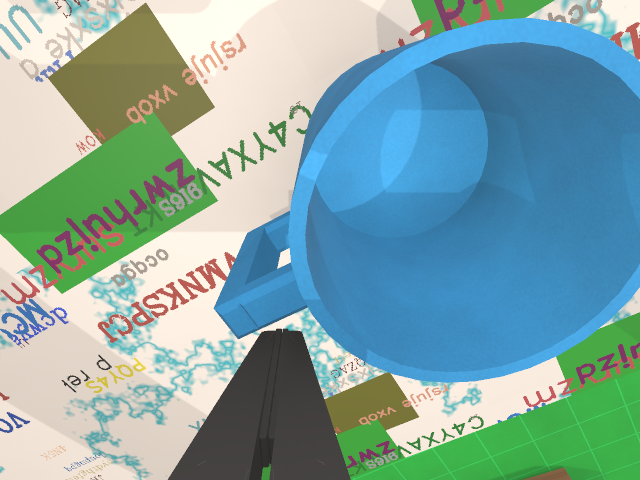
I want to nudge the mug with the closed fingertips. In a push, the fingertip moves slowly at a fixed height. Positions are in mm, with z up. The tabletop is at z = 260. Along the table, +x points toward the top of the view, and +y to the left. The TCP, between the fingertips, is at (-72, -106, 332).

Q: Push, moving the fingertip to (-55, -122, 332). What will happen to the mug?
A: It slides along with almost no turn.

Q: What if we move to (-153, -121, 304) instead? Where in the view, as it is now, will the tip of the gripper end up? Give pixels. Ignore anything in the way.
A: (330, 445)

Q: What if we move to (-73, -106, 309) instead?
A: (288, 299)
